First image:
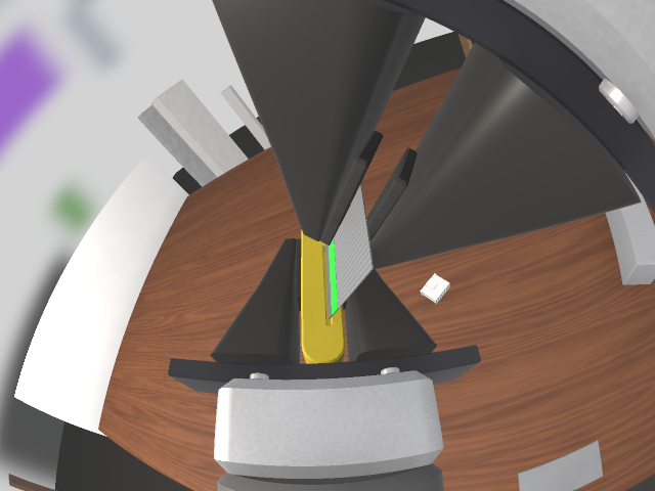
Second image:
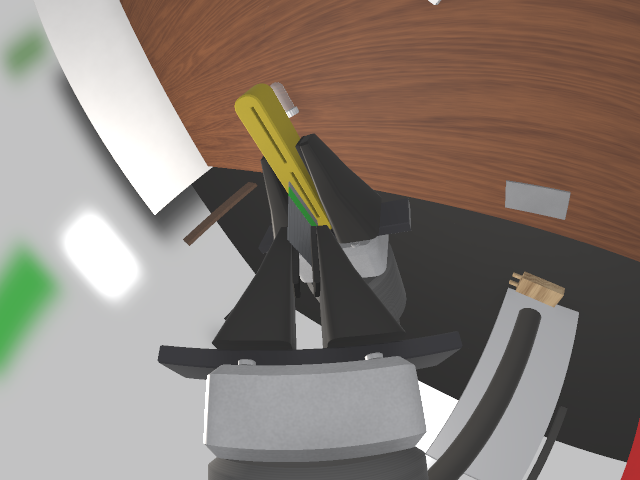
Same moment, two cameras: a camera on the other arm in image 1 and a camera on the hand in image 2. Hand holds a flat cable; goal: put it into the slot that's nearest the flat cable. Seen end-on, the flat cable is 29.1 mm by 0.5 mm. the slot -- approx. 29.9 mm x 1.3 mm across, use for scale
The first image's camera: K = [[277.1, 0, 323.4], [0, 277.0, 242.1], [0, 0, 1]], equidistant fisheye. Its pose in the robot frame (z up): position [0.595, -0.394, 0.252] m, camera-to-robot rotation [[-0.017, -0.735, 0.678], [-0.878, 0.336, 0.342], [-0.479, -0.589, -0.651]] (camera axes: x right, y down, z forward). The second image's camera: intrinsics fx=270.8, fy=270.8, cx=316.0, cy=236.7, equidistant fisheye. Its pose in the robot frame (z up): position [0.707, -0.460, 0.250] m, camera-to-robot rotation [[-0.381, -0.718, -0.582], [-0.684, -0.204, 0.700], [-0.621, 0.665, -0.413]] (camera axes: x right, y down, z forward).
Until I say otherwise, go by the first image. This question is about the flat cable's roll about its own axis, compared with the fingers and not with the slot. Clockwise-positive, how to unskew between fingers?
+26°

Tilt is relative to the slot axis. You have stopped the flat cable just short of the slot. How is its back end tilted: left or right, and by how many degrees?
Right, 13°

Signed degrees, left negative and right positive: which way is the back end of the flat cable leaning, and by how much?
+13°

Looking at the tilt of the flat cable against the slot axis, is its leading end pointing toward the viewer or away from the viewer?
Away

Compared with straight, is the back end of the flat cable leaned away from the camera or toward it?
Toward the camera
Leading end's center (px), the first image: [327, 274]
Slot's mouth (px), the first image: [326, 281]
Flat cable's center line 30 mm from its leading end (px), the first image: [358, 217]
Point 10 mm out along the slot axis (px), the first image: [326, 265]
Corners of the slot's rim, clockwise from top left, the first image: [322, 245], [326, 245], [331, 324], [326, 324]
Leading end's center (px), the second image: [304, 202]
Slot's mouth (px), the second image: [306, 196]
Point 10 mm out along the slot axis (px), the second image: [301, 210]
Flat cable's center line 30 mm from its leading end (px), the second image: [306, 252]
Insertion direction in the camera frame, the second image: [0.20, -0.74, 0.64]
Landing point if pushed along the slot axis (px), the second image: [306, 196]
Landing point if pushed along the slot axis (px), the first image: [327, 281]
